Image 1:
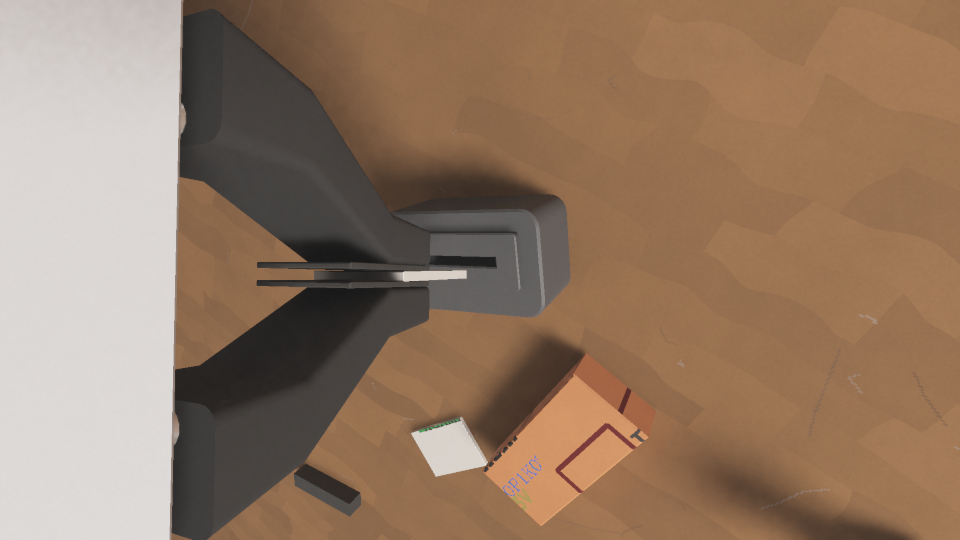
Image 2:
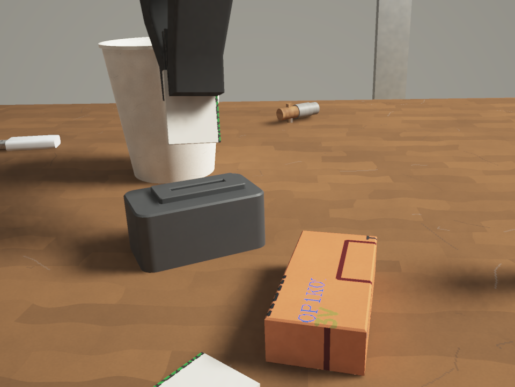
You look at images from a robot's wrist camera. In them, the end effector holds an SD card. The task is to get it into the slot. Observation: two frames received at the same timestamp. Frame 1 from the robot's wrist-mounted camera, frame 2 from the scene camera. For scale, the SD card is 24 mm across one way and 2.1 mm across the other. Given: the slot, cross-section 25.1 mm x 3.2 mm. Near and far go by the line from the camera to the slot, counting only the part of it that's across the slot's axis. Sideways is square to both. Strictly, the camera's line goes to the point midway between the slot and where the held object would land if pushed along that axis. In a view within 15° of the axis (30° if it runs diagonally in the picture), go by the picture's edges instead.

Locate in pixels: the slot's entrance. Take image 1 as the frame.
[459, 261]
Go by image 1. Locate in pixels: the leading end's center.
[427, 273]
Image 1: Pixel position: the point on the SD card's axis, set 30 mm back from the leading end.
[362, 275]
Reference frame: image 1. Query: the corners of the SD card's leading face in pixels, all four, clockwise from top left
[391, 269], [466, 270], [466, 278], [391, 277]
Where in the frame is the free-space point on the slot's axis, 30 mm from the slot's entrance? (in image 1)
[402, 293]
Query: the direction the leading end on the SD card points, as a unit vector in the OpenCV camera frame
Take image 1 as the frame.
[0.39, -0.01, 0.92]
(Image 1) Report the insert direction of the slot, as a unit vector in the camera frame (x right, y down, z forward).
[0.46, -0.30, 0.84]
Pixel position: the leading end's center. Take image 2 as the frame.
[194, 143]
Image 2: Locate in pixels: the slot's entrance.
[197, 184]
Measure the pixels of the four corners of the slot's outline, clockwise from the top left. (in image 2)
[170, 188], [222, 179], [224, 181], [171, 190]
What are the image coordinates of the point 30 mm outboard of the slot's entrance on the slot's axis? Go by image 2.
[192, 119]
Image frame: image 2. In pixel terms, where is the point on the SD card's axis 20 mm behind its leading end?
[191, 98]
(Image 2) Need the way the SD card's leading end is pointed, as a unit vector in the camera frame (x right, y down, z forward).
[0.07, 1.00, 0.05]
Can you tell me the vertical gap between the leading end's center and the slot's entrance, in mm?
18.6 mm
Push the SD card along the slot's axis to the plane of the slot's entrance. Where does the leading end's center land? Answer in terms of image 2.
[197, 183]
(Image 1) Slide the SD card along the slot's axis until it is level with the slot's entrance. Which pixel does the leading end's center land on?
[460, 255]
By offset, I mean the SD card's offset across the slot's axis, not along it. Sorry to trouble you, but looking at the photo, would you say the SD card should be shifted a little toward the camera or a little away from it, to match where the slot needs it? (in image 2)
toward
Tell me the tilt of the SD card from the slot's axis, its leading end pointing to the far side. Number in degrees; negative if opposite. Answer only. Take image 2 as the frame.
-18
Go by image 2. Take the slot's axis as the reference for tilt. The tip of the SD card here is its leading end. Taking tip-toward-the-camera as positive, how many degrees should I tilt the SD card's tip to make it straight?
-18 degrees
